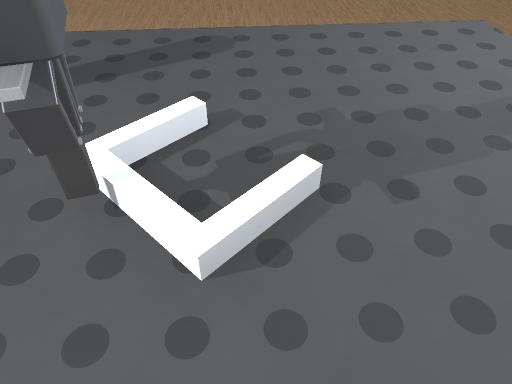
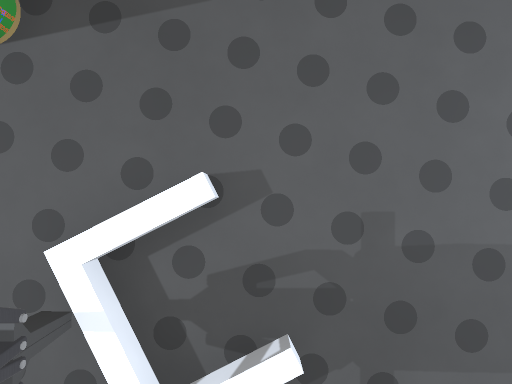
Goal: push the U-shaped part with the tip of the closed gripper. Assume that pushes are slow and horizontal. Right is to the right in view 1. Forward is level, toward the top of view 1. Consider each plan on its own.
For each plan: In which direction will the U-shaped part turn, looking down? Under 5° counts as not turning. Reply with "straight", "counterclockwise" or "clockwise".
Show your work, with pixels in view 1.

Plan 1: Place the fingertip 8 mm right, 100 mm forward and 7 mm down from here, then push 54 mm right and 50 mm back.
Center of mass: [179, 178]
Path: [129, 125] to [179, 158]
Looking along the push, its line passes 17 mm left of the center of mass.
Pushing on the left turns it clockwise.
Answer: clockwise

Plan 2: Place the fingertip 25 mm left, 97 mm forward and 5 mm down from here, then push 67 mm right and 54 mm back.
Center of mass: [179, 178]
Path: [92, 125] to [154, 161]
Looking along the push, its line passes 1 mm left of the center of mass.
That leaves almost no lever to turn it.
Answer: straight

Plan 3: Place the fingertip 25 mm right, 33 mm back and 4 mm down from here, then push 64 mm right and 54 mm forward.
Center of mass: [179, 178]
Path: [105, 230] to [208, 178]
Looking along the push, its line passes 16 mm right of the center of mass.
Pushing on the right turns it counterclockwise.
Answer: counterclockwise

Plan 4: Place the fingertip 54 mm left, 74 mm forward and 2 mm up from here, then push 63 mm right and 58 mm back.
Center of mass: [179, 178]
Path: [48, 132] to [101, 176]
Looking along the push, its line passes 44 mm right of the center of mass.
Pushing on the right turns it counterclockwise.
Answer: counterclockwise

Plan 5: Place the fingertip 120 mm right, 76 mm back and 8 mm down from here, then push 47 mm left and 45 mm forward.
Center of mass: [179, 178]
Path: [246, 287] to [178, 231]
Looking along the push, its line passes 34 mm left of the center of mass.
Pushing on the left turns it clockwise.
Answer: clockwise

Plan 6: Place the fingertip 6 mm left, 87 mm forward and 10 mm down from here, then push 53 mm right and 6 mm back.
Center of mass: [179, 178]
Path: [111, 136] to [168, 140]
Looking along the push, its line passes 56 mm left of the center of mass.
Pushing on the left turns it clockwise.
Answer: clockwise
